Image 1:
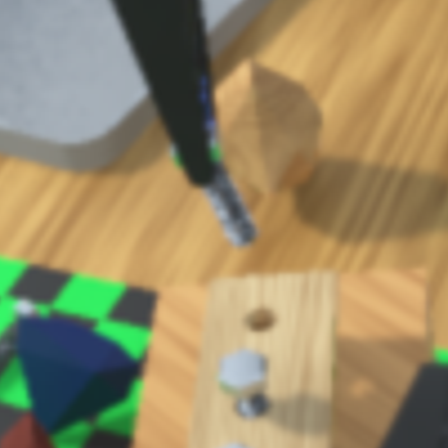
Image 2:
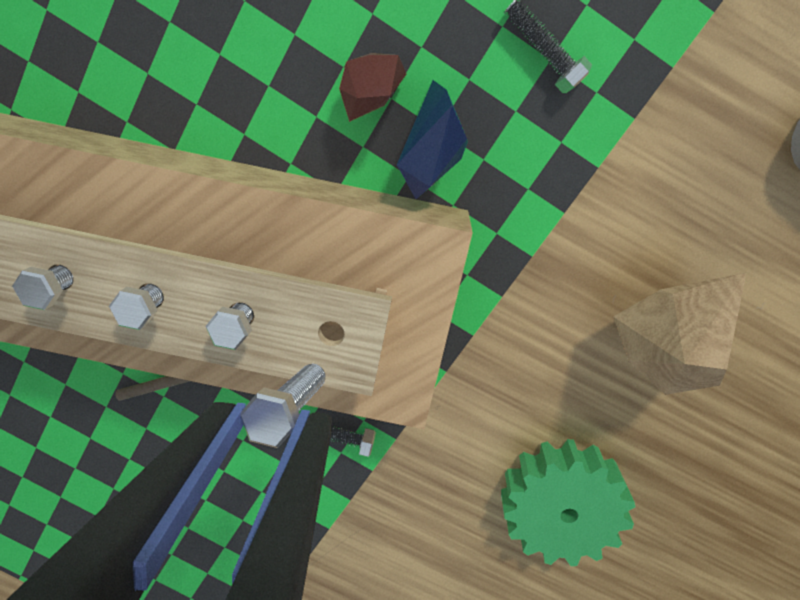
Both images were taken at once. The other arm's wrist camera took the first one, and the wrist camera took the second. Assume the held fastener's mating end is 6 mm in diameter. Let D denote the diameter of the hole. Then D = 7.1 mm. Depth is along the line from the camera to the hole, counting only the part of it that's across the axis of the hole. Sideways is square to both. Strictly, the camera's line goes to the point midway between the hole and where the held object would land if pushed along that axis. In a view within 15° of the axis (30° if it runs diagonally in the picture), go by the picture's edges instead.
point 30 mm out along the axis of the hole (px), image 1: (235, 210)
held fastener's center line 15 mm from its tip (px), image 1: (218, 186)
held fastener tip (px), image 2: (313, 375)
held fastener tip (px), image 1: (244, 237)
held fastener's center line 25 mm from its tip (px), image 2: (273, 414)
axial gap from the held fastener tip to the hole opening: 22.8 mm
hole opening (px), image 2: (331, 333)
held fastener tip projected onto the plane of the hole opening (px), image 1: (263, 318)
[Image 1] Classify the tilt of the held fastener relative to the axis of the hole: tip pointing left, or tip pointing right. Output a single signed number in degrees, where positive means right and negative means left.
+10.5
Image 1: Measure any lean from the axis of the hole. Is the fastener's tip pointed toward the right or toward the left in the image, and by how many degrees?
Toward the right, 10.5°
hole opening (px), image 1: (261, 319)
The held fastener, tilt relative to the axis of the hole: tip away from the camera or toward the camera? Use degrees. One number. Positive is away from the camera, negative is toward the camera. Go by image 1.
+4.4
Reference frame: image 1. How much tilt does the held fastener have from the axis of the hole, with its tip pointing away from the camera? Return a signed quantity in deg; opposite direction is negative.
+4.4
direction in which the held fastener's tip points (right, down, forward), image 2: [0.15, -0.16, 0.98]
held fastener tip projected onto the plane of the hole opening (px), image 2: (331, 335)
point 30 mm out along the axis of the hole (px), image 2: (306, 388)
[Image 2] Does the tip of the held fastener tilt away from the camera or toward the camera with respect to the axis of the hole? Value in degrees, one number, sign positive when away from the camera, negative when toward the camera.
+7.4
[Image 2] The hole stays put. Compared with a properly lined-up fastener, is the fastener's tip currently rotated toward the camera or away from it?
The tip is rotated 7.4° away from the camera.
